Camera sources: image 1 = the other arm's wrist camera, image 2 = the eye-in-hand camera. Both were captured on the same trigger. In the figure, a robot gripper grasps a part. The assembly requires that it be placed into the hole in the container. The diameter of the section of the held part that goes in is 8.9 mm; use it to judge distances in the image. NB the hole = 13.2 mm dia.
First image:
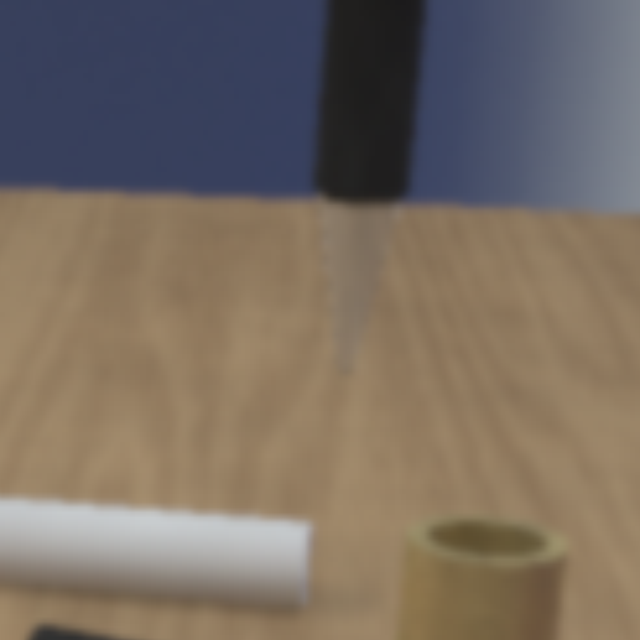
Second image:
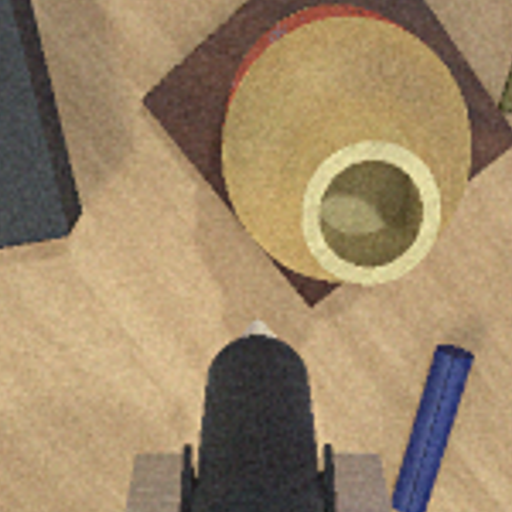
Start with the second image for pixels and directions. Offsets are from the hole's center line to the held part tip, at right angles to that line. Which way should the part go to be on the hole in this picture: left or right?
right
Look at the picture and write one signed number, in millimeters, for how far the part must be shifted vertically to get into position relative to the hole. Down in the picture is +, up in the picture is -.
-9.0 mm
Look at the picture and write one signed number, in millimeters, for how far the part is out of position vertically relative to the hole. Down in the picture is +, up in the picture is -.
+9.0 mm
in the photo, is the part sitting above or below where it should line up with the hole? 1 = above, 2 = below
2
